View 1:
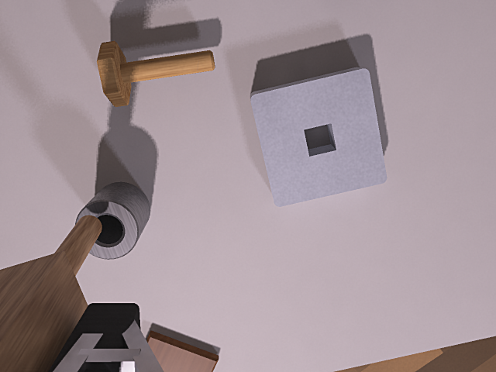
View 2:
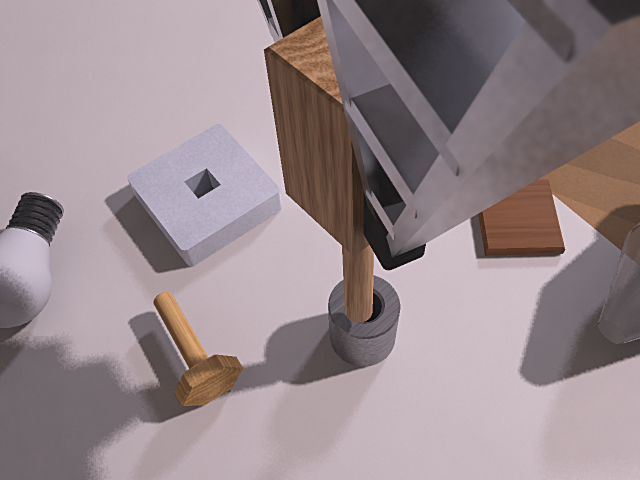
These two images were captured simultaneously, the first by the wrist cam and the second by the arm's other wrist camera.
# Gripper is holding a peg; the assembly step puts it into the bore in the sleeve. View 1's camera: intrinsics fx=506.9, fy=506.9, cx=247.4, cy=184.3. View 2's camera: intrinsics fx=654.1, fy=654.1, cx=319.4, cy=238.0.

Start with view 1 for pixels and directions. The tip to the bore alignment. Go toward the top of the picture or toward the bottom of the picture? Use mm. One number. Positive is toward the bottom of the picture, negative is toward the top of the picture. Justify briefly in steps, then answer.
Tip at x=89, y=226, bore at x=106, y=230
Gap along the axis ≈ 5.1 mm
Pushed straight in, it lands at x=95, y=220
Its miss has a component of 10.4 px toward the top of the picture
Scale that way ≈ 3.59 px/mm
Offset = 10.4 / 3.59 = 2.9 mm
So: 2.9

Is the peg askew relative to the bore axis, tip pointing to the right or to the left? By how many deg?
left, 3°

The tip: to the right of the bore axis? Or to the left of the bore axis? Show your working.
Tip at x=89, y=226, bore at x=106, y=230
Gap along the axis ≈ 5.1 mm
Pushed straight in, it lands at x=95, y=220
Its miss has a component of 10.8 px to the left
Scale that way ≈ 3.81 px/mm
Offset = 10.8 / 3.81 = 2.8 mm
So: left

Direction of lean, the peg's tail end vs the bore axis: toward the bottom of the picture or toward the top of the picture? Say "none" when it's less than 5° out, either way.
none
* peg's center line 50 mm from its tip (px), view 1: x=17, y=337
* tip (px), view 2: x=358, y=310
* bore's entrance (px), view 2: x=364, y=304
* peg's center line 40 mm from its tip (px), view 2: x=357, y=200
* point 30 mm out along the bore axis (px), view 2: x=367, y=237
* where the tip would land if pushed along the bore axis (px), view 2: x=358, y=319

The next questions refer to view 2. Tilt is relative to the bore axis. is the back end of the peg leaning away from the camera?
yes

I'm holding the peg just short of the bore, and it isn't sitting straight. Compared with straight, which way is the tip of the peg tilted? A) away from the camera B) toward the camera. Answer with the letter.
B
